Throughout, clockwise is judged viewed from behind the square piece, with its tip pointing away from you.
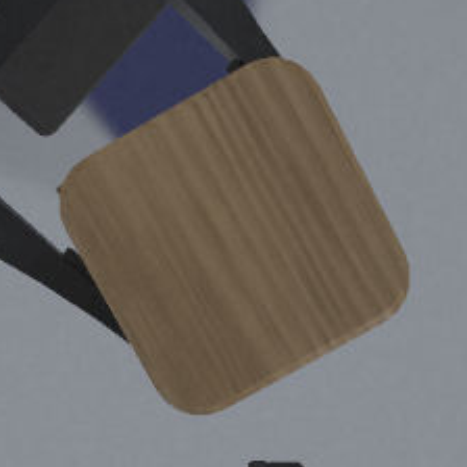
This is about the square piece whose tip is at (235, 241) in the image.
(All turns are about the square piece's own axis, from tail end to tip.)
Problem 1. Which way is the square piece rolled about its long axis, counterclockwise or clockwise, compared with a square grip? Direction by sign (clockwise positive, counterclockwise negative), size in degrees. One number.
-19
